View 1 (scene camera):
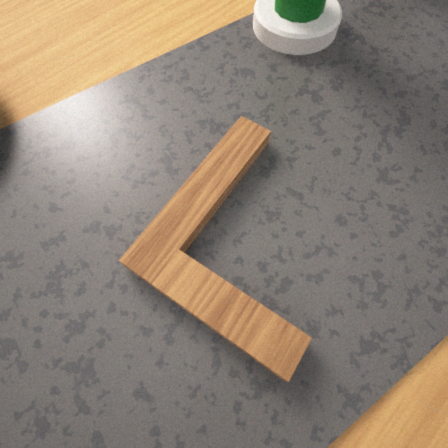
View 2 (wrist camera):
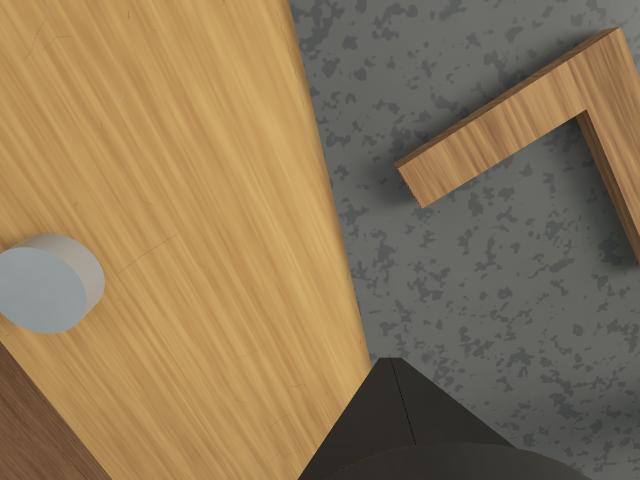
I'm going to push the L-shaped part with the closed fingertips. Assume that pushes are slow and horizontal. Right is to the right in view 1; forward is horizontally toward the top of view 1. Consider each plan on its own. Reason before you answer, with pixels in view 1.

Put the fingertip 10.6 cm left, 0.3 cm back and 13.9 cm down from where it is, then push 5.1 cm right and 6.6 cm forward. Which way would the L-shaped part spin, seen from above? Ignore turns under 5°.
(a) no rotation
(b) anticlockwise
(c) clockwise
Center of mass: [212, 236]
Path: [178, 402] to [258, 290]
Looking along the push, its line passes 5.0 cm right of the center of mass.
Pushing on the right turns it counterclockwise.
Answer: b

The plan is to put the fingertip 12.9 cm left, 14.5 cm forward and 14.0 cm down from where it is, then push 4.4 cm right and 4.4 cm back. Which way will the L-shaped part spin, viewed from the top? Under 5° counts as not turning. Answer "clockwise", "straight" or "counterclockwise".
Center of mass: [212, 236]
Path: [161, 188] to [216, 239]
Looking along the push, its line passes 0.1 cm left of the center of mass.
That leaves almost no lever to turn it.
Answer: straight
